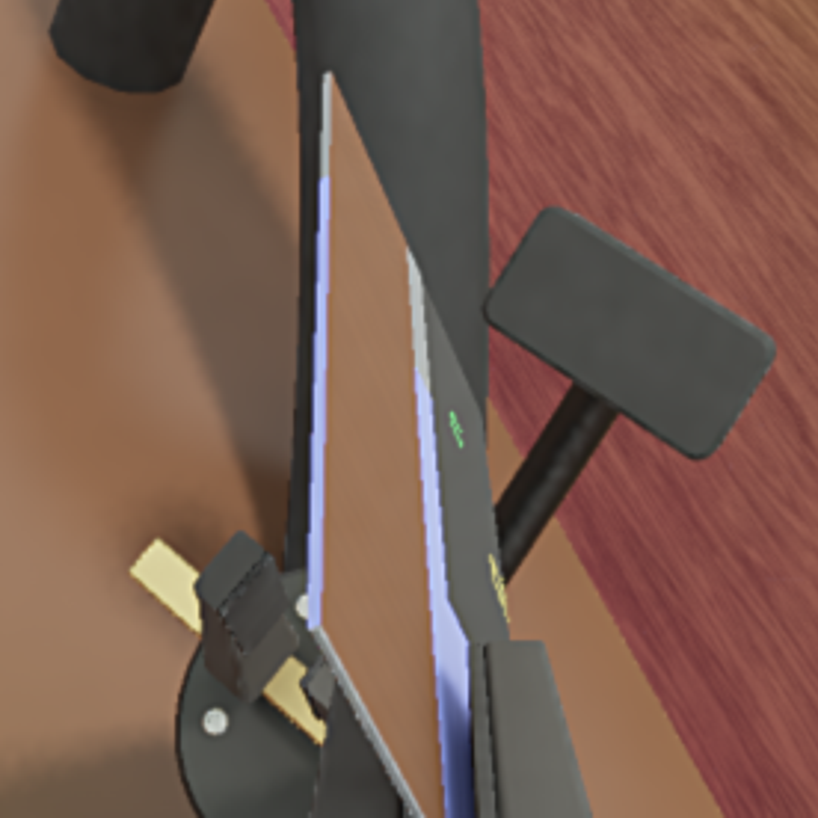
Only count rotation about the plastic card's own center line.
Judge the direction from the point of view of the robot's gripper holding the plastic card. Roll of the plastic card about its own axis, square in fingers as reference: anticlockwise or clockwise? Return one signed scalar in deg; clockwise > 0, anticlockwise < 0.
-18
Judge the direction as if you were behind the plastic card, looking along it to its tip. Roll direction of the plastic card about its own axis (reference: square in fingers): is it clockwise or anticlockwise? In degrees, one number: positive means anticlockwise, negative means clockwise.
+18
